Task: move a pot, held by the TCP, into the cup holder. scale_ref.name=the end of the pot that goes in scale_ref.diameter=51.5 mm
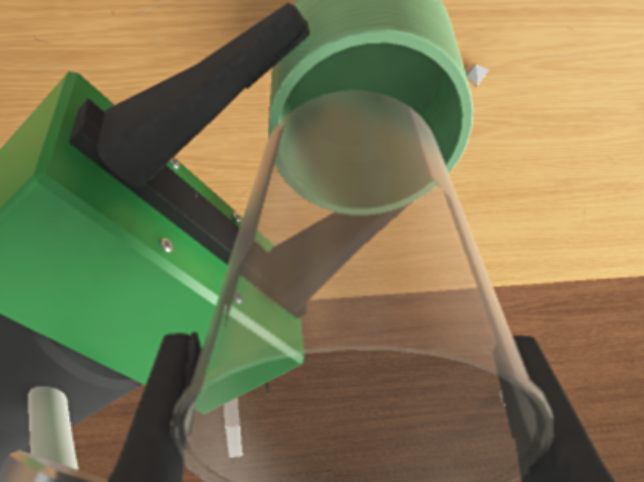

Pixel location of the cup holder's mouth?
(368, 137)
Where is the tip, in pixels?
(348, 176)
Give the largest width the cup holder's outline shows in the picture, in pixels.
188
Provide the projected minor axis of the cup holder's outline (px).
161
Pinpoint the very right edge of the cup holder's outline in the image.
(462, 124)
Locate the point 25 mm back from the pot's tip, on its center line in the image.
(349, 236)
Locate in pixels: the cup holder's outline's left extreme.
(279, 149)
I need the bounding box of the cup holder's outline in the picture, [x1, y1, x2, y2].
[278, 42, 462, 208]
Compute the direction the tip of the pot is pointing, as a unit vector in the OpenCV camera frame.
[0.04, -0.83, 0.56]
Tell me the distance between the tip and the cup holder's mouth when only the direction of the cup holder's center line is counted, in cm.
1.22
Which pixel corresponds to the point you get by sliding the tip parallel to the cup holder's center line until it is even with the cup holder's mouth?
(346, 150)
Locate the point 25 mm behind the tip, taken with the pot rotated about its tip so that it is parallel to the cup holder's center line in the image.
(352, 237)
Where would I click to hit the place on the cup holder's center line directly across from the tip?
(371, 163)
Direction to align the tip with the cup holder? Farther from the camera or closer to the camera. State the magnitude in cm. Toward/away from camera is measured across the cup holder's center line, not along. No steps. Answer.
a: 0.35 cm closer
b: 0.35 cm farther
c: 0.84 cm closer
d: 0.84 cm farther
a
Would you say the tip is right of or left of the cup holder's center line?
Left
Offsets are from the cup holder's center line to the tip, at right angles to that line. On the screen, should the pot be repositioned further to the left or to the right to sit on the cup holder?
It should be repositioned further to the right.
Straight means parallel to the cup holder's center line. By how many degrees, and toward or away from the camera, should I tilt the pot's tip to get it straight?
1.6 degrees, toward the camera.
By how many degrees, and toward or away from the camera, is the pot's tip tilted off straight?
1.6 degrees, away from the camera.
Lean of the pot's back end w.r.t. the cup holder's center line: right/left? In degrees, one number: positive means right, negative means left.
-1.3
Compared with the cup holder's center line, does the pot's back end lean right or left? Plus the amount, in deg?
1.3° left
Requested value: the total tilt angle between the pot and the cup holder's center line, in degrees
2.0
